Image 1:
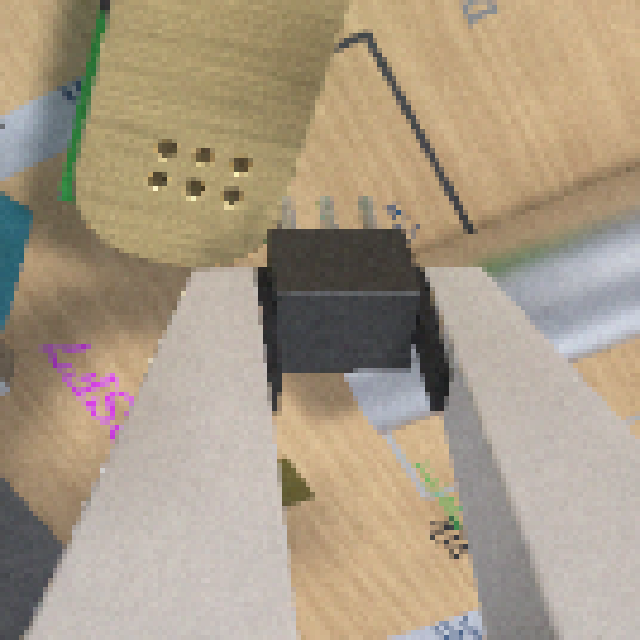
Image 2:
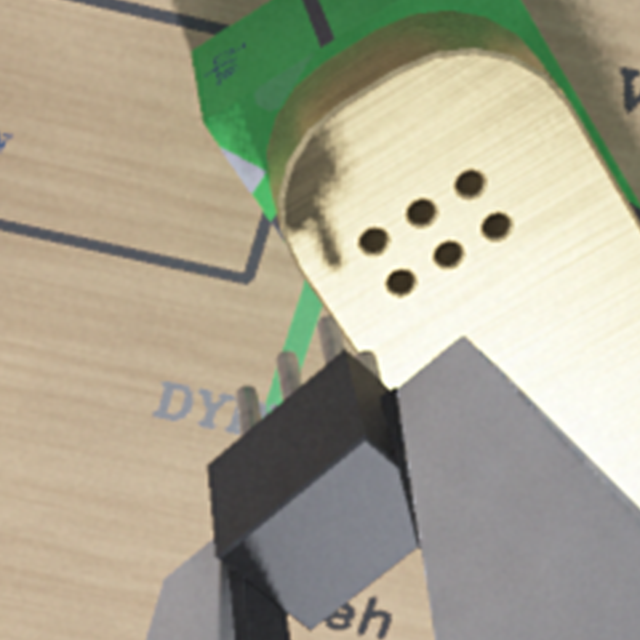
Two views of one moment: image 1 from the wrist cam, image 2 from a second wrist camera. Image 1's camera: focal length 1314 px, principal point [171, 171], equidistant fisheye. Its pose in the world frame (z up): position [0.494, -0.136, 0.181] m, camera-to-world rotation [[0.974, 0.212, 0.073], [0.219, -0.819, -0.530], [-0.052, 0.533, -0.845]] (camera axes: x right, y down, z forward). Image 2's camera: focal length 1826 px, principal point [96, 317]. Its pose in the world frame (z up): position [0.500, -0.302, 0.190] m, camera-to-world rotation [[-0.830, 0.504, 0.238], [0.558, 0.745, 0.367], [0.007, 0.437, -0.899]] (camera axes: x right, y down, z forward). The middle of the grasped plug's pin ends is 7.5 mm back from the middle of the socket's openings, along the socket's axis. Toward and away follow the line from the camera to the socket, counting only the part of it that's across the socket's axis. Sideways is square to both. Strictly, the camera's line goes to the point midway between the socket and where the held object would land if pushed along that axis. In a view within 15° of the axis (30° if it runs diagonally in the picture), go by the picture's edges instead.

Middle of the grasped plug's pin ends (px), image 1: [324, 218]
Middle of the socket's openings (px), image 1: [199, 173]
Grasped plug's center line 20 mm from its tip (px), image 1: [341, 310]
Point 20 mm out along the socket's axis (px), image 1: [193, 263]
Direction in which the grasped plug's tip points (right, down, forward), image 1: [0.00, -0.50, 0.87]
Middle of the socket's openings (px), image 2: [435, 234]
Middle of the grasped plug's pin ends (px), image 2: [306, 376]
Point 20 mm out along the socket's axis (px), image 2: [477, 330]
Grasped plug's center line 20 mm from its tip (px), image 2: [330, 504]
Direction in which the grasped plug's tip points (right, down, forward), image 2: [0.00, -0.50, 0.87]
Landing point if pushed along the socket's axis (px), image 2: [297, 339]
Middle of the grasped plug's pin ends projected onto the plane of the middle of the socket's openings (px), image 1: [321, 186]
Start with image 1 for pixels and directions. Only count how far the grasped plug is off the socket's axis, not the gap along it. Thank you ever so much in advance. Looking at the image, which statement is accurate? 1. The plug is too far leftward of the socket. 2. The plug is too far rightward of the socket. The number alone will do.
2
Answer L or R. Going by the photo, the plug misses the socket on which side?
R
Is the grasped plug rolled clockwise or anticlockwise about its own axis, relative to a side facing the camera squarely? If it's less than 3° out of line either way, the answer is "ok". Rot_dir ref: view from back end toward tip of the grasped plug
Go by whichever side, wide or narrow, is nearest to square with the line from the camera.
Clockwise
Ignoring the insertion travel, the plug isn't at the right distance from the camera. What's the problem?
It's too far from the camera.
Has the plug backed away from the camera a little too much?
Yes
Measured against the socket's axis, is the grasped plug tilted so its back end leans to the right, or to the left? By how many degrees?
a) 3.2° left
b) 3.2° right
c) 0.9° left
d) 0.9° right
b
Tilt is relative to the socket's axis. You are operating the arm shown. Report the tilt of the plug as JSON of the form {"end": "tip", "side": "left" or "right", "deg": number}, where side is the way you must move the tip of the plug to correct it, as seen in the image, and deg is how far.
{"end": "tip", "side": "right", "deg": 3.2}
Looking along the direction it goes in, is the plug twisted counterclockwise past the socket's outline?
Yes.
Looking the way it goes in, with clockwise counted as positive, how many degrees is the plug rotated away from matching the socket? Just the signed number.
-12.6
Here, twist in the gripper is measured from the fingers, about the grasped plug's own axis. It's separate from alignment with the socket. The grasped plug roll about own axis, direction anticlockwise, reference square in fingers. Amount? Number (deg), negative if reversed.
0.0
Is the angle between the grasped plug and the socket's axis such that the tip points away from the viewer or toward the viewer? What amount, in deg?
Away, 2.3°
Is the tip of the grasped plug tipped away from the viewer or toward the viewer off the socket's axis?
Away
